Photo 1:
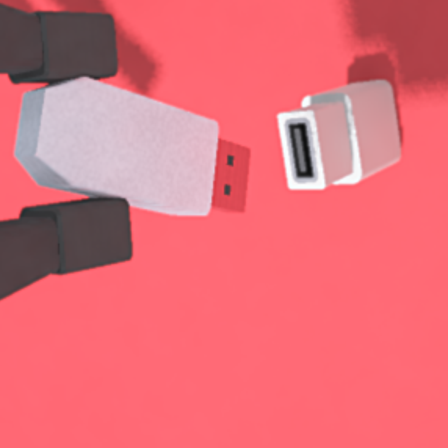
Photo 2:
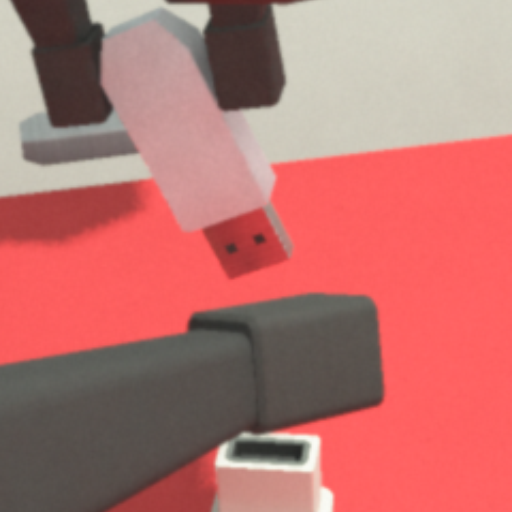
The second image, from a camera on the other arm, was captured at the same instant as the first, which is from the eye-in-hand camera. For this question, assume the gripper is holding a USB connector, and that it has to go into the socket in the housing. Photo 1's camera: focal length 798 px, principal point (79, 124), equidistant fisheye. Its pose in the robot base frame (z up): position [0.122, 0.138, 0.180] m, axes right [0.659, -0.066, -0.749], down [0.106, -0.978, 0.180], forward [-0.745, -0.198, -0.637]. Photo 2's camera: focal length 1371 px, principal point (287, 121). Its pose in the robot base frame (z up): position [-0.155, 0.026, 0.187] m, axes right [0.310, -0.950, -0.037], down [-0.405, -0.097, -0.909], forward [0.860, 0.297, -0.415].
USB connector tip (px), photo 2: (261, 263)
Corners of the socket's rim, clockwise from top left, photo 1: (288, 123), (306, 122), (314, 177), (296, 178)
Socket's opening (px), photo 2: (268, 450)
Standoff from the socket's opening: 33 mm
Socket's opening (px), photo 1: (301, 150)
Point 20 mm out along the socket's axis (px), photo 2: (262, 355)
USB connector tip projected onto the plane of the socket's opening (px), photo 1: (331, 144)

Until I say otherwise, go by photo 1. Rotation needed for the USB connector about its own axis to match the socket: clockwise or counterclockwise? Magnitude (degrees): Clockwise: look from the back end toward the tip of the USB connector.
0 degrees
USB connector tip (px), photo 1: (239, 180)
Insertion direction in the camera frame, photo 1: [0.75, -0.18, 0.64]
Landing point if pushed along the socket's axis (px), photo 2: (270, 421)
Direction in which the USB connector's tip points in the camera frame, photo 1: [0.77, 0.22, 0.60]
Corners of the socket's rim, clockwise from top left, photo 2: (235, 440), (304, 444), (301, 461), (230, 457)
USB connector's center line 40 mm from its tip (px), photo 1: (70, 134)

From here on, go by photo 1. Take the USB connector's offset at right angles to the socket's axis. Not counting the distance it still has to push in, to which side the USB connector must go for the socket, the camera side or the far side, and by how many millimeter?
To the far side, 8 mm.

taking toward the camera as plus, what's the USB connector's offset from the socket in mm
+8 mm

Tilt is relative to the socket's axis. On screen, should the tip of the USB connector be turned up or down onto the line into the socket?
up

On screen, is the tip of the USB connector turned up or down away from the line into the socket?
down
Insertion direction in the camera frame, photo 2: [0.04, 0.91, 0.42]
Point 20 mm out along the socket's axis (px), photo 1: (247, 171)
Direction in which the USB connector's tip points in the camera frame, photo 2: [0.43, 0.84, 0.34]
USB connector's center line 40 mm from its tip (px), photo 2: (154, 64)
